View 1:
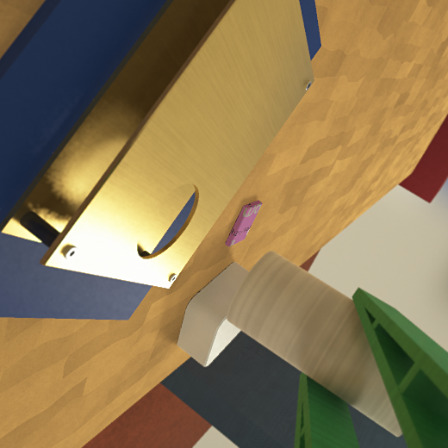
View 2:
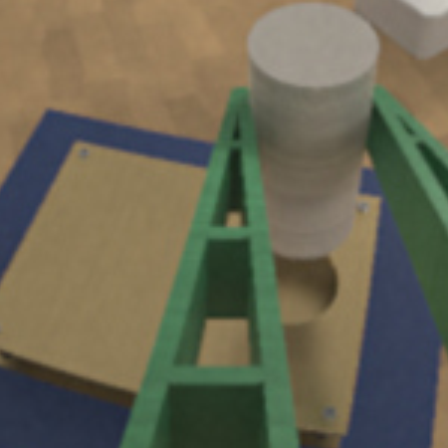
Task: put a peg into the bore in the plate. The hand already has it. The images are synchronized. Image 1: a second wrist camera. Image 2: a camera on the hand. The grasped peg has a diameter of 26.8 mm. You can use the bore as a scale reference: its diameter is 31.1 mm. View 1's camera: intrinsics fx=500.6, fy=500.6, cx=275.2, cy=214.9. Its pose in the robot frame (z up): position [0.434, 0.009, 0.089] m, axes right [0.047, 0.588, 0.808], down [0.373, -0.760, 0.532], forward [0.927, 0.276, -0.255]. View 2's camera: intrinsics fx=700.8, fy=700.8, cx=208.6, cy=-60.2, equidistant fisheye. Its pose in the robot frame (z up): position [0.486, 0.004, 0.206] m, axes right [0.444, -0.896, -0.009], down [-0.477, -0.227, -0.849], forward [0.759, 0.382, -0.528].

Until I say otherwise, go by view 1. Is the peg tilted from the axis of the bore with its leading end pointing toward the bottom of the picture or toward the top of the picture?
down
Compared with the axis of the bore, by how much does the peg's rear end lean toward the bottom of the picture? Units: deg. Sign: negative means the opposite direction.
-2
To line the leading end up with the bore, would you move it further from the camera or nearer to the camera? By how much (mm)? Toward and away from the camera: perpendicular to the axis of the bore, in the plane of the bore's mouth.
further, 2 mm
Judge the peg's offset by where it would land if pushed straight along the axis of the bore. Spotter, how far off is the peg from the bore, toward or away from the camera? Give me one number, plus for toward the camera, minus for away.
+2 mm
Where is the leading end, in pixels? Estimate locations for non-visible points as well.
[251, 285]
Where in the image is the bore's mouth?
[169, 222]
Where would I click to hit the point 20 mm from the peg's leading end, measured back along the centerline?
[303, 319]
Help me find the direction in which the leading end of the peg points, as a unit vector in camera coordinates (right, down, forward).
[-0.83, -0.50, 0.26]
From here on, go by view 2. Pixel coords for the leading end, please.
[302, 216]
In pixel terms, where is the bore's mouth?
[288, 280]
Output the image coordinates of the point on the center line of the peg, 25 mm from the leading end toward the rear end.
[306, 155]
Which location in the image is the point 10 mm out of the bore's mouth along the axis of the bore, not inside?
[290, 263]
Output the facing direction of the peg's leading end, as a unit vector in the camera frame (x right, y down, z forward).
[0.05, 0.85, 0.52]
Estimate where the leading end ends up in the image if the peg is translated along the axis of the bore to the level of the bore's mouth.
[291, 286]
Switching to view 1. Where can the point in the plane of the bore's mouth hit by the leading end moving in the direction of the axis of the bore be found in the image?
[164, 224]
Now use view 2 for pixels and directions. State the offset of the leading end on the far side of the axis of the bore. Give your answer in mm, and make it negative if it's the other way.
-2
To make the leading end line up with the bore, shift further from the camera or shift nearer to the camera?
further
